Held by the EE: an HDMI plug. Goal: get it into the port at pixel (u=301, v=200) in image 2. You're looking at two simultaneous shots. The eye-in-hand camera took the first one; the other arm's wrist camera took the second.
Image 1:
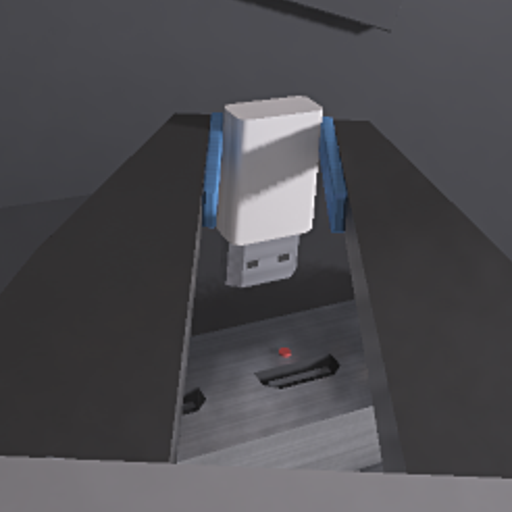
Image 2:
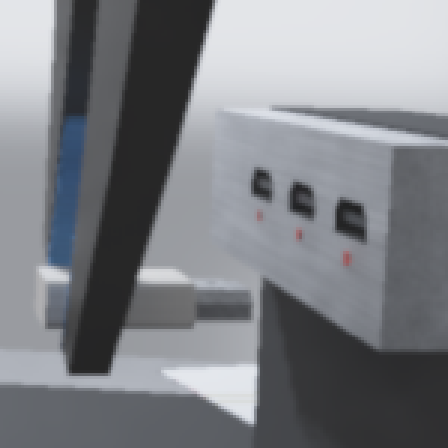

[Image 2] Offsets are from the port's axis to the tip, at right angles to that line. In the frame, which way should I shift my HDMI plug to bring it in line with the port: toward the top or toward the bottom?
top

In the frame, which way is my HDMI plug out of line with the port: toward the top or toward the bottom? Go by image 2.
bottom

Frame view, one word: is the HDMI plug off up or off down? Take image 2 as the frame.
down

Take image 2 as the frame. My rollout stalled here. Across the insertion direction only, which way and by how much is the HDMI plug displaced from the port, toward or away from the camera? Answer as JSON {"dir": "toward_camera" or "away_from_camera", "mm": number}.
{"dir": "away_from_camera", "mm": 2.1}

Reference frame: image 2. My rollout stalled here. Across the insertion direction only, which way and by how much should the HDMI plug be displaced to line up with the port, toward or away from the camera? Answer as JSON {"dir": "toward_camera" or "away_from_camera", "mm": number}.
{"dir": "toward_camera", "mm": 2.1}
